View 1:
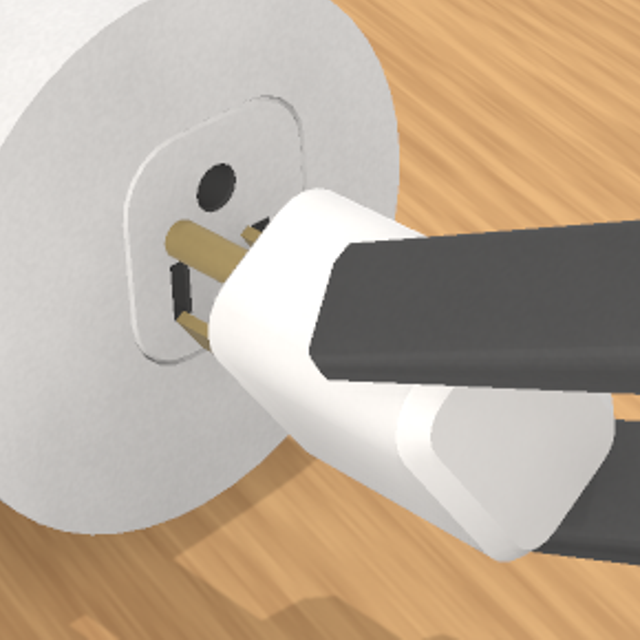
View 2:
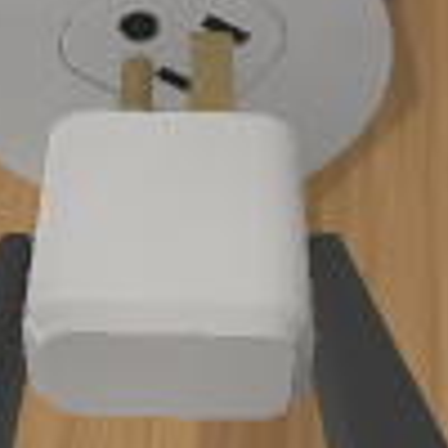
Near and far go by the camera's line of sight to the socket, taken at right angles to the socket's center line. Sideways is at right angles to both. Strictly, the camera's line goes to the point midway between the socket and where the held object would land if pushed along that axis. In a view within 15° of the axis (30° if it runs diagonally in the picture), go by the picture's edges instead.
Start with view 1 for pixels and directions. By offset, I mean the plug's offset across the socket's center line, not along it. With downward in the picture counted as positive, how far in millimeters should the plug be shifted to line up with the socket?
-4 mm
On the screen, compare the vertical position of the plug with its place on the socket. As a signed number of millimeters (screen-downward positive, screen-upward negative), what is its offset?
+4 mm
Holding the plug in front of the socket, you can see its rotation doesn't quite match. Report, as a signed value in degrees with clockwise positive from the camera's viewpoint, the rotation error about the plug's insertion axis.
-33 degrees
